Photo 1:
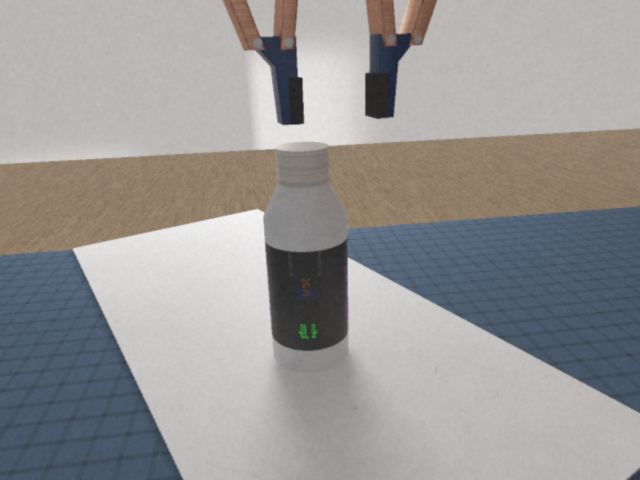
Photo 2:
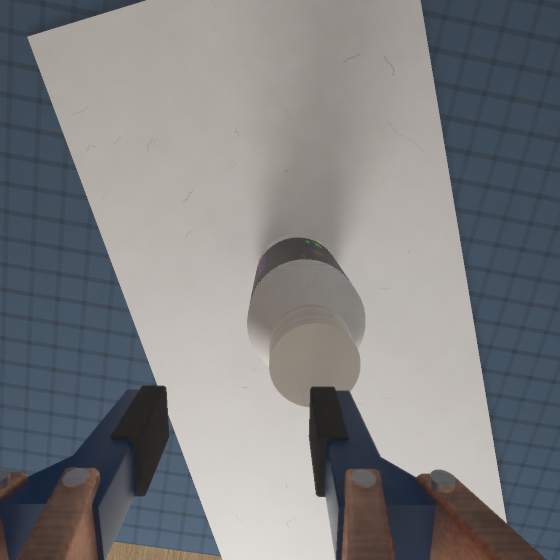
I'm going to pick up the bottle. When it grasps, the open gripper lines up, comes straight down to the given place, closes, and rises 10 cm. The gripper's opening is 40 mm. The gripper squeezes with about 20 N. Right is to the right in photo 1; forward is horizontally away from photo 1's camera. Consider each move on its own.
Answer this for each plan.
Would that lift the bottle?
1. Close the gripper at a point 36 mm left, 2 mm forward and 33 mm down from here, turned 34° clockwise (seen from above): No.
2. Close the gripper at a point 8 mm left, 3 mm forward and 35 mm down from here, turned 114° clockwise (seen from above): No.
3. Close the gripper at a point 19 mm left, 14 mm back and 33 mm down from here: Yes.
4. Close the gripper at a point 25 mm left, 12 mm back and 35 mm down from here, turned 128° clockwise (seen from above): Yes.
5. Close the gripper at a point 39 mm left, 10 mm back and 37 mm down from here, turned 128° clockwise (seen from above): No.
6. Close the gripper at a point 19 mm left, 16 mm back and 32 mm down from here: Yes.
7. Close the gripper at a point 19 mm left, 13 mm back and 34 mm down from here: Yes.
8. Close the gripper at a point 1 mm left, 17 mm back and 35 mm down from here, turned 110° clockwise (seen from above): No.
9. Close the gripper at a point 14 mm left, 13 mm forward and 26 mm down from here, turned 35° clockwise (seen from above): No.
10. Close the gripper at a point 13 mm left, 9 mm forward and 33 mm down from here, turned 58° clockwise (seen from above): No.
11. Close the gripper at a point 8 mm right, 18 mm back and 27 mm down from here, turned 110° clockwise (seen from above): No.
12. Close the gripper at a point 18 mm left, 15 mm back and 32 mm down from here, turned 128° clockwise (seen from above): Yes.
